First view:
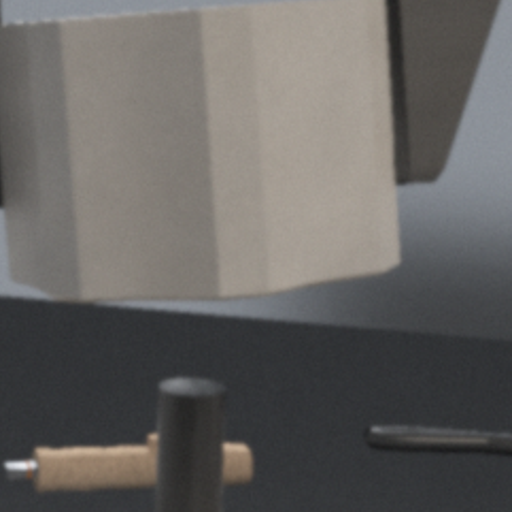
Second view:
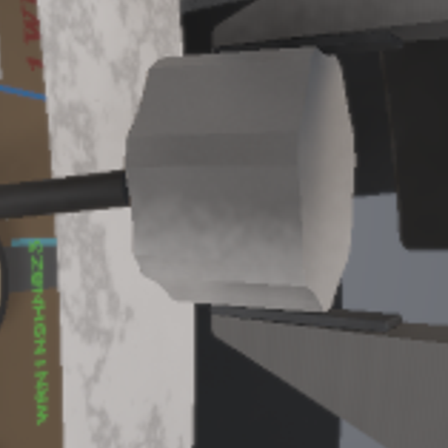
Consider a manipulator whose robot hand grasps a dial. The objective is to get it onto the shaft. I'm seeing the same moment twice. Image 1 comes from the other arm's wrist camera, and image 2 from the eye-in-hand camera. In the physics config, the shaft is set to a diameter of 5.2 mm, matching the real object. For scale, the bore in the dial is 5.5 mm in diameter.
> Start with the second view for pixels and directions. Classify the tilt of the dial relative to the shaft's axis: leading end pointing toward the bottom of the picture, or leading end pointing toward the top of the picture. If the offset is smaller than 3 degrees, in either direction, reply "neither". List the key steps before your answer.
Leading end at (177, 177)
20 mm back along its center line: (329, 177)
If it were straight, that would be at (328, 159)
The difference has a component of 18.9 px toward the bottom of the picture
At about 8.65 px/mm, that's 18.9 / 8.65 = 2.2 mm
Its rear end leans asin(2.2 / 20) = 6° that way, so its leading end points toward the top of the picture
Answer: up

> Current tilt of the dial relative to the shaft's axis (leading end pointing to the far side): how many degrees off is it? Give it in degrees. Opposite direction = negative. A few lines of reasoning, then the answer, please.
If it were straight, the dial would be seen about 67° from end-on
It's seen about 67° from end-on
Its rear end leans 67 - 67 = 0°
Answer: 0

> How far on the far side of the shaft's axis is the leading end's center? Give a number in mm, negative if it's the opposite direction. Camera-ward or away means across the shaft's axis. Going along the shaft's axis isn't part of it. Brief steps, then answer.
The second view: leading end at (177, 177), shaft at (129, 187)
The first view: leading end at (207, 267), shaft at (192, 386)
Let g be the gap along the axis, d the offset away from the second view's camera, and s the offset downward in the second view
s ≈ -0.6 mm
In the second view it looks 6.3 mm out along the axis: 0.9 g + 0.44 d = 6.3
In the first view it looks 9.4 mm out along the axis: 0.97 g - 0.24 d + 0.01 s = 9.4
Solving: g = 8.8 mm, d = -3.7 mm
Answer: -3.7
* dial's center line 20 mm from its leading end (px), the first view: (188, 11)
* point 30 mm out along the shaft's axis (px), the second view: (344, 162)
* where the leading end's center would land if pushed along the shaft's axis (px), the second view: (116, 184)
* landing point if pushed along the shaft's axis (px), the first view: (202, 376)
